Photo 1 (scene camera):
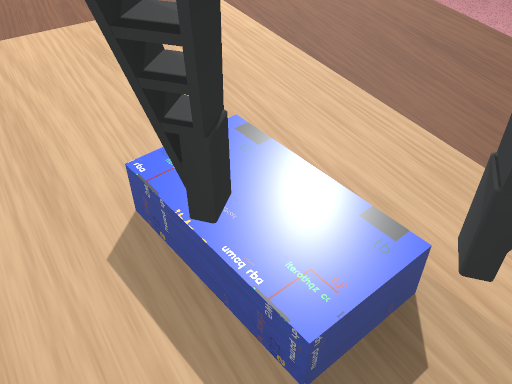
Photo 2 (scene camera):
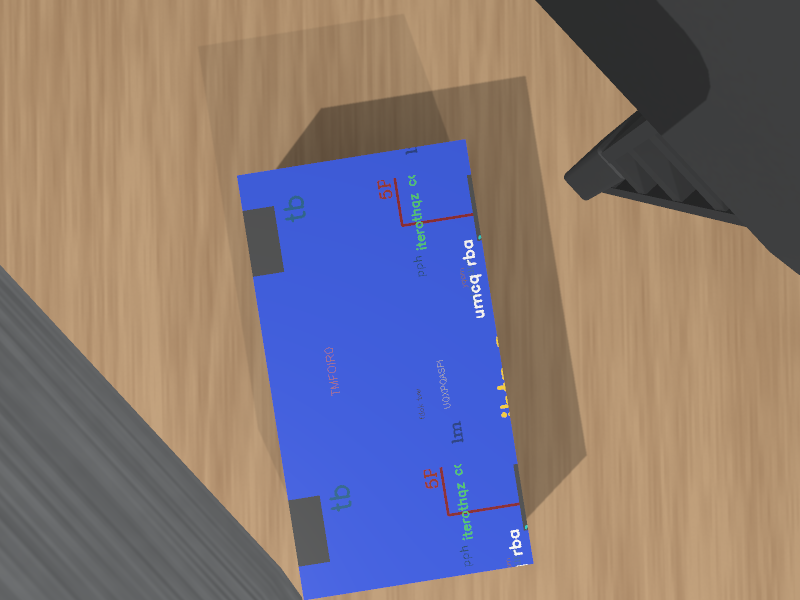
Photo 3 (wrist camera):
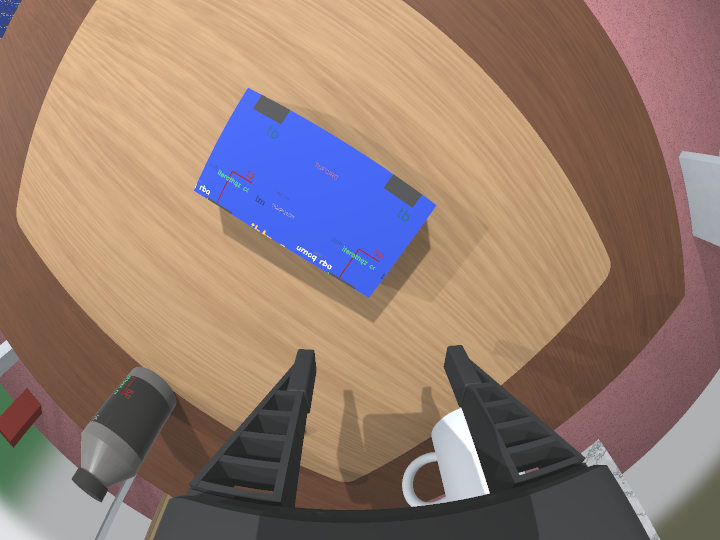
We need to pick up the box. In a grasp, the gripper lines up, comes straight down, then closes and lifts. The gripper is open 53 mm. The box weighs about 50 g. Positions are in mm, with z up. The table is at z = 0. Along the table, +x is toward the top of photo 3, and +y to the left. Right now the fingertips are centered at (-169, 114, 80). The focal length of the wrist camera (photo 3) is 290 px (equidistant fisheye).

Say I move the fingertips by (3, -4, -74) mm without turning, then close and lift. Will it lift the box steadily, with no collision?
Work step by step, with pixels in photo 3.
Open fingertips: (336, 281) and (419, 280)
Their height above the table: 6 mm
Way in: clear.
The fingers overlap it by 22 mm from their tips.
They meet a corner or a slope.
That's too steep for friction to hold.
Answer: No

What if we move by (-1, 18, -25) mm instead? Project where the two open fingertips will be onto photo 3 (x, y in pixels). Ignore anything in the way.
(284, 329) and (394, 329)

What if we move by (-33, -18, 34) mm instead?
(363, 475) and (491, 460)

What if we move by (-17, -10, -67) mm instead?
(346, 314) and (428, 312)

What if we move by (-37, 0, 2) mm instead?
(322, 423) and (433, 419)

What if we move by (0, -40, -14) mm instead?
(409, 340) and (512, 333)

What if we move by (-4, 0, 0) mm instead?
(316, 367) and (443, 364)

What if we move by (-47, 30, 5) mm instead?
(265, 435) and (371, 439)

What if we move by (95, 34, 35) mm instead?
(140, 100) and (368, 63)
